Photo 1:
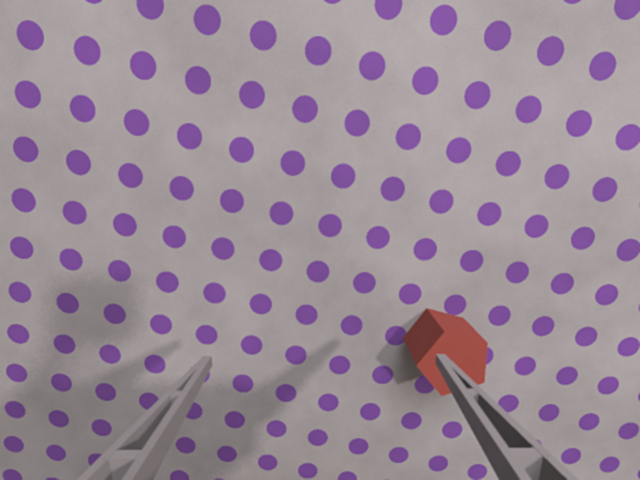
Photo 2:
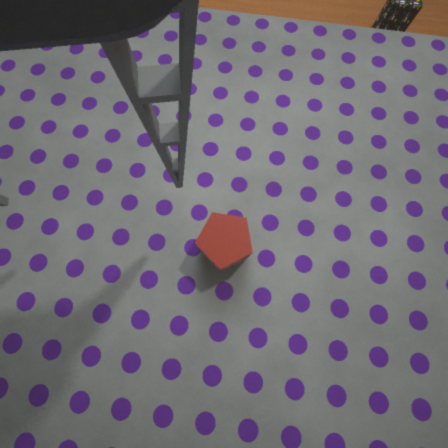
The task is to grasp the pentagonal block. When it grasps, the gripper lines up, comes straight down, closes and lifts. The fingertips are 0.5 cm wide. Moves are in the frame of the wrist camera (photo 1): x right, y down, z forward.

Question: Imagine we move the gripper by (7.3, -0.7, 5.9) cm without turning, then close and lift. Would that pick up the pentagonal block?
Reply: No

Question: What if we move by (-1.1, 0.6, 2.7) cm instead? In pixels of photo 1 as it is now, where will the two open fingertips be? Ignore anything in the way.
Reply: (209, 351) and (394, 349)

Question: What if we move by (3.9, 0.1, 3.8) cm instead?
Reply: (307, 335) and (481, 333)

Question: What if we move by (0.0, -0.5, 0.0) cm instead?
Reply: (212, 348) and (435, 346)

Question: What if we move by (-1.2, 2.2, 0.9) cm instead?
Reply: (193, 401) and (402, 400)

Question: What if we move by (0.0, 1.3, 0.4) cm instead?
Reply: (214, 387) and (432, 385)
